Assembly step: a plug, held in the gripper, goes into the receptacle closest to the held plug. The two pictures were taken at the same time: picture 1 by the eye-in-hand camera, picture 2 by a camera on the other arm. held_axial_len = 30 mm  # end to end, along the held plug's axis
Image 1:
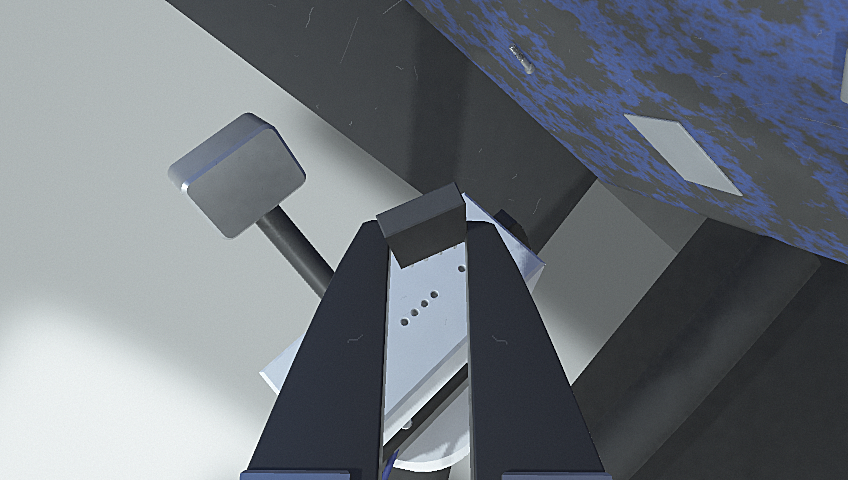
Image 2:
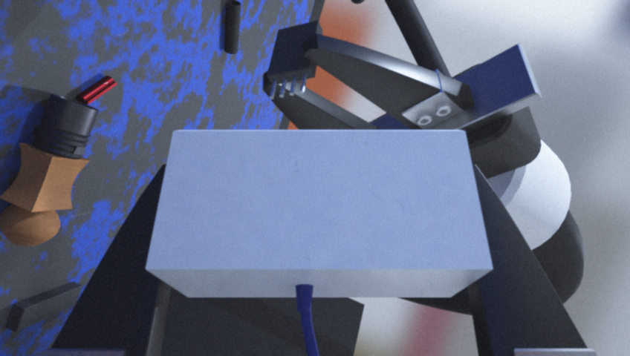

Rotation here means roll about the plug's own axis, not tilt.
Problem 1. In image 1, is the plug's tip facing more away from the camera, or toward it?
Away
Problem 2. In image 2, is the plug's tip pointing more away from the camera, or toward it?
Toward
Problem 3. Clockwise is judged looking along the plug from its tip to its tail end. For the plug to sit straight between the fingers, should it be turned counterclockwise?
Yes
